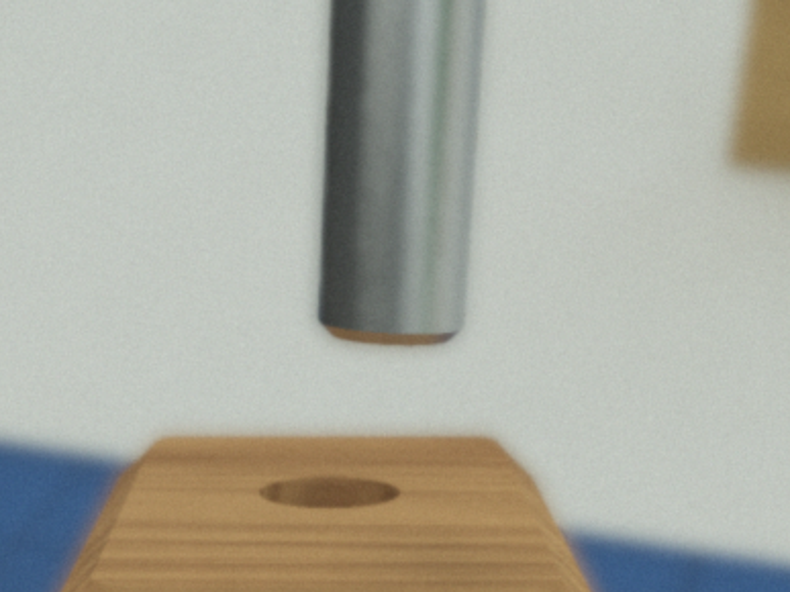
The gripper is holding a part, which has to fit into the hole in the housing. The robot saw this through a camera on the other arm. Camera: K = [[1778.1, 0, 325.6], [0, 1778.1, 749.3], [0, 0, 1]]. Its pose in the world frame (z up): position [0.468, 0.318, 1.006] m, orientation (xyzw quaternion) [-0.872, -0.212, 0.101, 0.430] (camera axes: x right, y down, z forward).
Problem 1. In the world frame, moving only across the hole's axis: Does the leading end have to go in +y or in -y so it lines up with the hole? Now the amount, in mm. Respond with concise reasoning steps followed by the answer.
Move right ≈ -3.1 mm, along [0.90, 0.44, 0.01]
Move away from the camera ≈ 5.3 mm, along [-0.42, 0.86, -0.28]
y: -3.1 × 0.44 + 5.3 × 0.86 = 3.2 mm
Answer: +y, 3.2 mm
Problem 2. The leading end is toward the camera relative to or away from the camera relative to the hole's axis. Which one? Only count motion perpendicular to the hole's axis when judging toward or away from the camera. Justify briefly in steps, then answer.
Leading end at [390, 338], hole at [329, 492]
Gap along the axis ≈ 9.0 mm
Pushed straight in, it lands at [387, 515]
Its miss has a component of 23.4 px toward the camera
Scale that way ≈ 4.38 px/mm
Offset = 23.4 / 4.38 = 5.3 mm
Answer: toward
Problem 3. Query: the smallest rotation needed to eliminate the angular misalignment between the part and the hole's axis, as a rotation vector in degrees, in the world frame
[1, -2, 1]
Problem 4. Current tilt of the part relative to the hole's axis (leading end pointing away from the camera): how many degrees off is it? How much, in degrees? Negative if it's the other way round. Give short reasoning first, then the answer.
If it were straight, the part would be seen about 82° from end-on
It's seen about 82° from end-on
Its tail end leans 82 - 82 = 0°
Answer: 0
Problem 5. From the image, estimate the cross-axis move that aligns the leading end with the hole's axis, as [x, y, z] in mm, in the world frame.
[-5.0, 3.3, -1.5]
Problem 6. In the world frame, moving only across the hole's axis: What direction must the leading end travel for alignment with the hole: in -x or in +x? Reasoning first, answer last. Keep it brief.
Move right ≈ -3.1 mm, along [0.90, 0.44, 0.01]
Move away from the camera ≈ 5.3 mm, along [-0.42, 0.86, -0.28]
x: -3.1 × 0.9 + 5.3 × -0.42 = -5.0 mm
Answer: -x
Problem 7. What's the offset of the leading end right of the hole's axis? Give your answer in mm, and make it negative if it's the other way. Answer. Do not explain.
+3.1
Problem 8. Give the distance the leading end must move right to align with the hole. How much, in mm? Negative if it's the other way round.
-3.1
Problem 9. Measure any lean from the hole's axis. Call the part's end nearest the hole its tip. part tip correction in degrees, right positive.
2
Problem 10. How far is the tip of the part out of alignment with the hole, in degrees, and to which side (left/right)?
2 degrees, left
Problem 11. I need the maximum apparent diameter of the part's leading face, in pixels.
120 px
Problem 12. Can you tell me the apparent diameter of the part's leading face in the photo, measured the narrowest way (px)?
17 px
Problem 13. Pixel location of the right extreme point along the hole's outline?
[400, 492]
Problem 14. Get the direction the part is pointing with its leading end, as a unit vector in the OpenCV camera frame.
[-0.04, 0.93, 0.36]
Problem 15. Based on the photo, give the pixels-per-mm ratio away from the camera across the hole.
4.2
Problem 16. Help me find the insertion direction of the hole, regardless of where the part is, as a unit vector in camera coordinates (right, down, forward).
[0.00, 0.93, 0.36]
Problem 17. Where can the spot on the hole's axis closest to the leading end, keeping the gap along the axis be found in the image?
[329, 323]
